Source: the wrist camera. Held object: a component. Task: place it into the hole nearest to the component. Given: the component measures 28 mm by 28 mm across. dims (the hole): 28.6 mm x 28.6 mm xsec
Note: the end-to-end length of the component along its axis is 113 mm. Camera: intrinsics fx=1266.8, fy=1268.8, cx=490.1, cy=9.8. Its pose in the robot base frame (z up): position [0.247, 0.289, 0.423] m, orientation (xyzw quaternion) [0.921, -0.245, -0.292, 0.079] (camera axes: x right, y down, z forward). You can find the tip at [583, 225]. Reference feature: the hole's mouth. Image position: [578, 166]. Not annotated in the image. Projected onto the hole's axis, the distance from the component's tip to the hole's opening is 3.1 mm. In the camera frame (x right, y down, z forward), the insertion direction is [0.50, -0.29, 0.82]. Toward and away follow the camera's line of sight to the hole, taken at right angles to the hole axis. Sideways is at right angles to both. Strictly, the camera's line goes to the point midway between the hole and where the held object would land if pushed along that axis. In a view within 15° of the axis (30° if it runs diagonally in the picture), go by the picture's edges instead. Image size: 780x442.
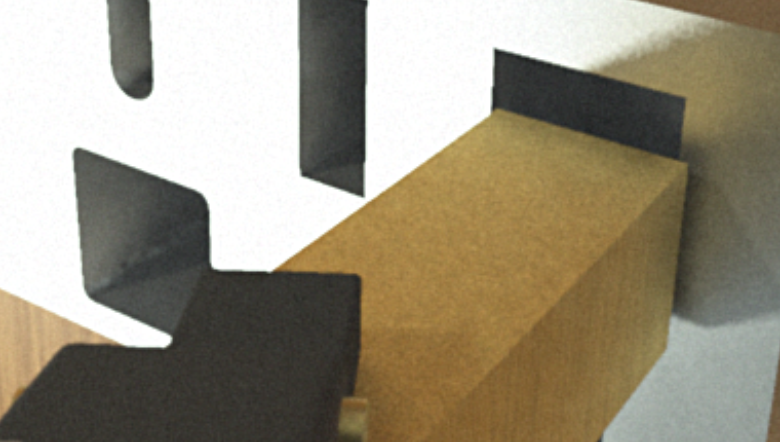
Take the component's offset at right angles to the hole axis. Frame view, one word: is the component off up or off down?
down

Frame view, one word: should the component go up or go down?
up

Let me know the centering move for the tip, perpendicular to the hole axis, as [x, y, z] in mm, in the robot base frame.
[1.9, 7.1, 0.0]

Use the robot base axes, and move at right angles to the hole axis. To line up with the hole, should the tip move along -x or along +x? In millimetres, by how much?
1.9 mm +x

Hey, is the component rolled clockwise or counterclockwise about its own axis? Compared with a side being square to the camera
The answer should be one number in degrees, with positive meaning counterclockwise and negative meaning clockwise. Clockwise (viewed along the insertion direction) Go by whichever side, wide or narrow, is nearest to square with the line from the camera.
+34

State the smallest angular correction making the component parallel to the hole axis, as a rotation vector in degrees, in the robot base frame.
[0, 0, 0]

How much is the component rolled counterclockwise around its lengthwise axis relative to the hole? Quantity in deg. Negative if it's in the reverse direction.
0

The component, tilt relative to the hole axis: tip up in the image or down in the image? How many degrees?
0°

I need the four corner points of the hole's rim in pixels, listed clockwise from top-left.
[493, 46], [686, 97], [664, 288], [483, 226]

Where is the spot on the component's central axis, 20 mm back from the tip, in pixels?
[512, 294]

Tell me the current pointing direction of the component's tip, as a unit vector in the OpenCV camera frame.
[0.50, -0.29, 0.82]

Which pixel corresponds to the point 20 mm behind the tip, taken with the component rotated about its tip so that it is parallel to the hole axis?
[512, 294]

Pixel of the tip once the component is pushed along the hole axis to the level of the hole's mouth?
[593, 215]

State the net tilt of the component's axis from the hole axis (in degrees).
0
